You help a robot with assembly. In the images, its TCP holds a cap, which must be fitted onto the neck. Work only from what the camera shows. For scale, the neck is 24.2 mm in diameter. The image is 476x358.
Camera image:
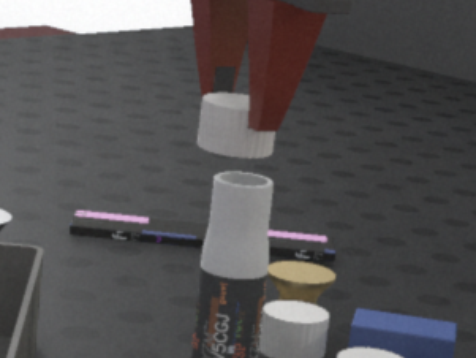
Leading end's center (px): (234, 147)
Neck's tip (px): (244, 179)
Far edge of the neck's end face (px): (244, 172)
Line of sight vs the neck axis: 76.1 degrees
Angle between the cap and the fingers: 0.0 degrees
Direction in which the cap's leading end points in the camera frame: [-0.14, 0.95, 0.28]
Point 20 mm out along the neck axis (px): (249, 131)
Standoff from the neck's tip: 11.9 mm
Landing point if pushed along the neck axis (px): (231, 176)

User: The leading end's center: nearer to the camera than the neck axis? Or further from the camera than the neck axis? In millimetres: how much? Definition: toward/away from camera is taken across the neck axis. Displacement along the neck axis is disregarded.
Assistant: Hard to tell from this view: somewhere between 6.0 mm nearer and 6.0 mm further. A closer look or another angle would help.

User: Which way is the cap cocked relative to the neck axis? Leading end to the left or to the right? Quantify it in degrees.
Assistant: Left, 1.2 degrees

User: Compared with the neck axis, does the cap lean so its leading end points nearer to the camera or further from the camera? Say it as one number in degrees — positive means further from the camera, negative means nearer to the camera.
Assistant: 0.6

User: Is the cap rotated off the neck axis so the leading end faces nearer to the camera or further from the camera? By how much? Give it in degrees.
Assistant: Further, 0.6 degrees
